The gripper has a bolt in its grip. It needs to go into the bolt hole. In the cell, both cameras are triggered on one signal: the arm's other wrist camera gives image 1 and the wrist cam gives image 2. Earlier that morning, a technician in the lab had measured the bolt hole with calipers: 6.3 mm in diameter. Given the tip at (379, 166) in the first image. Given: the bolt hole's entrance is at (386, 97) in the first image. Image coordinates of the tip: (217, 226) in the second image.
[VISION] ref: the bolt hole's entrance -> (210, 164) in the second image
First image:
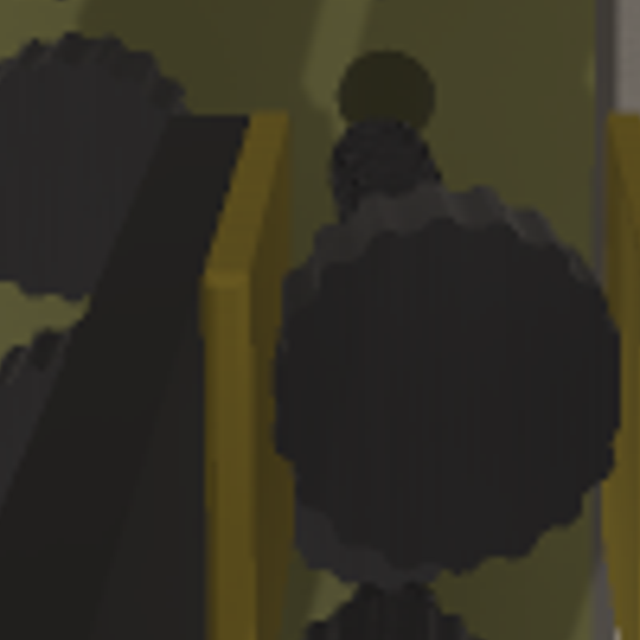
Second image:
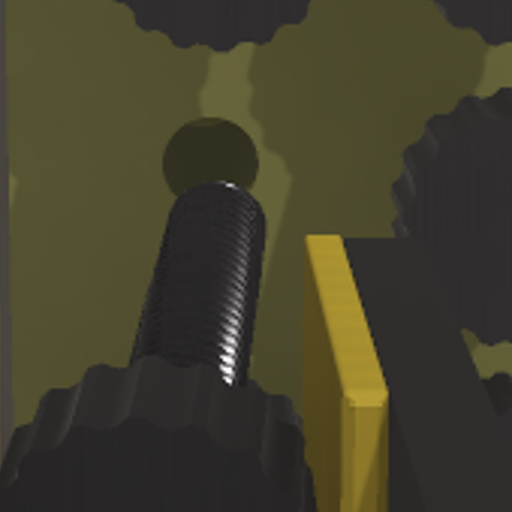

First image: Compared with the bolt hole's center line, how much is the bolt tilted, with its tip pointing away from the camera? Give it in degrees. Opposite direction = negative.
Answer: 6
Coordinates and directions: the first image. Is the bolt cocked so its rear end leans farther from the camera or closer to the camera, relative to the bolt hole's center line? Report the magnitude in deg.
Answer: 6° closer
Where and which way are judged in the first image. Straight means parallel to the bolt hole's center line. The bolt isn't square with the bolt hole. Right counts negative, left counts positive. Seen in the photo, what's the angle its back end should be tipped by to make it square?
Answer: 5°
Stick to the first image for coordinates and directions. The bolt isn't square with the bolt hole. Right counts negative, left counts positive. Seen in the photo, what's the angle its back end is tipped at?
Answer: -5°
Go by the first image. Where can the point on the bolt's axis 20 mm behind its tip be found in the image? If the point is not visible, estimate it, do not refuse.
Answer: (410, 263)
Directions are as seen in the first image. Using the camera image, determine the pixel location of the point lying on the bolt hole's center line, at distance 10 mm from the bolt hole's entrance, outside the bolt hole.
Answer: (381, 147)
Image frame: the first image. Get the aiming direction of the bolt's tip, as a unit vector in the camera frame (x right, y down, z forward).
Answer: [-0.10, -0.07, 0.99]
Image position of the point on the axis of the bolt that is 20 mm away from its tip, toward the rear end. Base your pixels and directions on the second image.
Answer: (187, 376)
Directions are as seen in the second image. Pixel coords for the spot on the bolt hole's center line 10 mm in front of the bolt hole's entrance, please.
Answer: (215, 206)
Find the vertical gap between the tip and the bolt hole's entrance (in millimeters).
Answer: 13.8
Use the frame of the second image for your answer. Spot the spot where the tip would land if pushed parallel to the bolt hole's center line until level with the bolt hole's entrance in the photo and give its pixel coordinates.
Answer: (210, 166)
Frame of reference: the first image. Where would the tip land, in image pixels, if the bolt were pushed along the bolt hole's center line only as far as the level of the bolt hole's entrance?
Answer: (386, 95)
